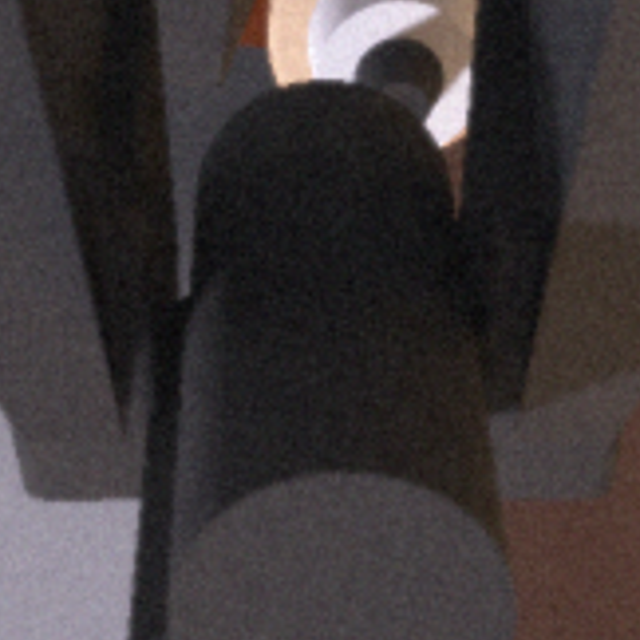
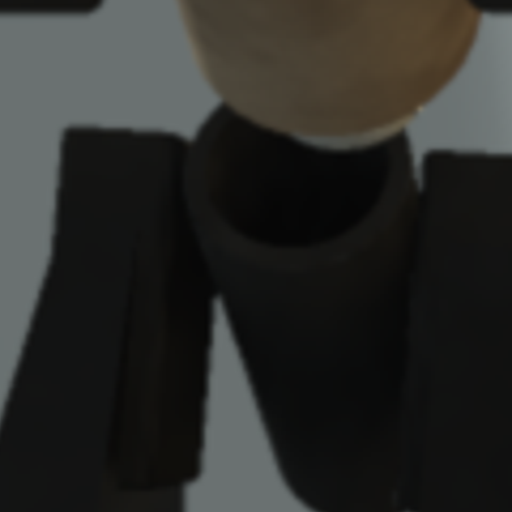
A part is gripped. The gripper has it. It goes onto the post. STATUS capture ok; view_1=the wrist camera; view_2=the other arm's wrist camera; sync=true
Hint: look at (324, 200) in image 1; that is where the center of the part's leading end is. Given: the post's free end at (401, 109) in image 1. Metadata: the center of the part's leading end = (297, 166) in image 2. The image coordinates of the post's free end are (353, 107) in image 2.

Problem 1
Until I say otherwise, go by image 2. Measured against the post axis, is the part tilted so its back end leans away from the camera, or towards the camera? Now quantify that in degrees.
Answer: 2 degrees towards
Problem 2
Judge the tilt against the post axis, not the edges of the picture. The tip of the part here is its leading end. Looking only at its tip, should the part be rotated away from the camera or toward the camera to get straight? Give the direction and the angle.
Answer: Toward the camera, 2°
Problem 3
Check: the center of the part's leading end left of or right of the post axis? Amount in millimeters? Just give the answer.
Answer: 4.8 mm left
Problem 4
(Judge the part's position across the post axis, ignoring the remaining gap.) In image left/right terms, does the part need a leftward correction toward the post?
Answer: No
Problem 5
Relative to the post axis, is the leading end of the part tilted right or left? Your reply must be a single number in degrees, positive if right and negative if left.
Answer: 0
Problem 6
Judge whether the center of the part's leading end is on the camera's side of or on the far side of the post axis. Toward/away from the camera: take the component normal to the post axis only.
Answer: Far side
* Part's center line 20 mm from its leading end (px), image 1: (330, 342)
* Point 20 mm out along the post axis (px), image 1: (411, 240)
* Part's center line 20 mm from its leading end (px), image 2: (329, 291)
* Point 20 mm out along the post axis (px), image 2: (379, 239)
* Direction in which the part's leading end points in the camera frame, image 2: [-0.10, -0.51, -0.86]
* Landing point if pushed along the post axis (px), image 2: (277, 86)
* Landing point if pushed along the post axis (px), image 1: (323, 126)
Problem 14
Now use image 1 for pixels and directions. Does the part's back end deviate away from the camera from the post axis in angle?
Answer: No
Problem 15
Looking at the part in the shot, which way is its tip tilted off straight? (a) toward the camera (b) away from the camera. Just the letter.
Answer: b
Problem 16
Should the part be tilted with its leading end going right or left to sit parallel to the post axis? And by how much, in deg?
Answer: 1 degree right
